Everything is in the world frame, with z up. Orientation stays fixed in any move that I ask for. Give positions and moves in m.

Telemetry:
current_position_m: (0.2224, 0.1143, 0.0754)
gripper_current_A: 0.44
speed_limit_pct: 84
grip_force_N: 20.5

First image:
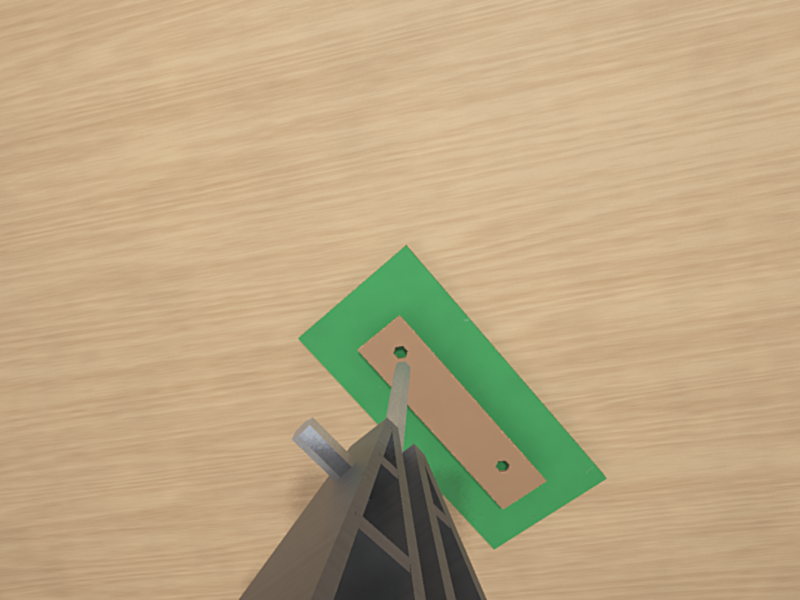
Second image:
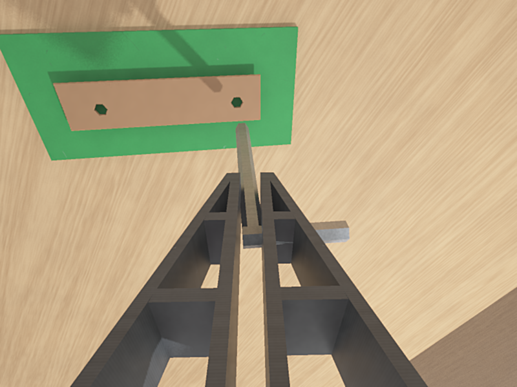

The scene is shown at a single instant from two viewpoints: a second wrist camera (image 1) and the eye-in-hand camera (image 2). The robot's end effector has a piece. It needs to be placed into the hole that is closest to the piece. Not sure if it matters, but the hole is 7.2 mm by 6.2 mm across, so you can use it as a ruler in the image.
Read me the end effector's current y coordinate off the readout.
0.1143 m
